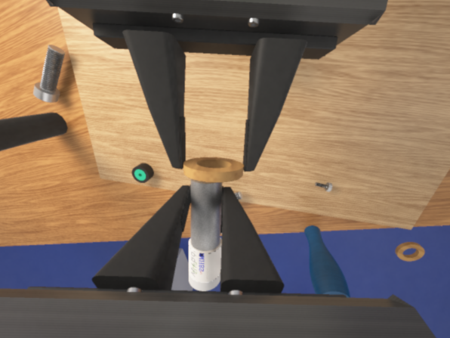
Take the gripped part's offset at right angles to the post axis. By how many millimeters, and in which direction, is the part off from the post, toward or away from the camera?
6.6 mm toward the camera

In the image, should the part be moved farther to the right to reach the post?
No
